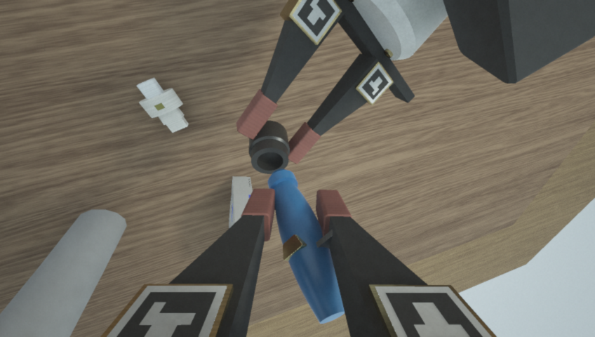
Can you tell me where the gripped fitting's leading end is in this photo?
(279, 175)
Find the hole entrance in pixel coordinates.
(270, 161)
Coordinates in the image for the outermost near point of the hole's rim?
(269, 152)
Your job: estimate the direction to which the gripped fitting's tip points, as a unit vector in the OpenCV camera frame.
[-0.31, -0.65, 0.70]
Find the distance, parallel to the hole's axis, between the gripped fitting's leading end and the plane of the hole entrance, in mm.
12.5 mm
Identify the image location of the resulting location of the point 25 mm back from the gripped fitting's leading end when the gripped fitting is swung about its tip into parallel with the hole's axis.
(283, 218)
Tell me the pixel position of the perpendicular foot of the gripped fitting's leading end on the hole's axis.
(271, 178)
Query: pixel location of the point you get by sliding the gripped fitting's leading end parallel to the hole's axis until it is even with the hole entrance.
(278, 159)
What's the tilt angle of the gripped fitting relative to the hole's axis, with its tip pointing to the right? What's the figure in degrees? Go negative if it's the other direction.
-10
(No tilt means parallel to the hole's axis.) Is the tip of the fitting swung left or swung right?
It's swung left.
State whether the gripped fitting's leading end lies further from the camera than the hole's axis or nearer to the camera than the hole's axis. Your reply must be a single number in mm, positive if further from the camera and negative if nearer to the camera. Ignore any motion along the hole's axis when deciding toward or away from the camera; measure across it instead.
-1.8
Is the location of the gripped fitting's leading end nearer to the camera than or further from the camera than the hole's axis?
Nearer
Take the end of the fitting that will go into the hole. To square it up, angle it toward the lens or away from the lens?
Toward the lens
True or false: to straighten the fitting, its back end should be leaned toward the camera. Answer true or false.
false
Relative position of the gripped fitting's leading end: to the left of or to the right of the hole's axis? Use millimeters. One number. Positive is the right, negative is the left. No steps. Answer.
4.6
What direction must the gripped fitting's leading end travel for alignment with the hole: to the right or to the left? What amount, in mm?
4.6 mm left
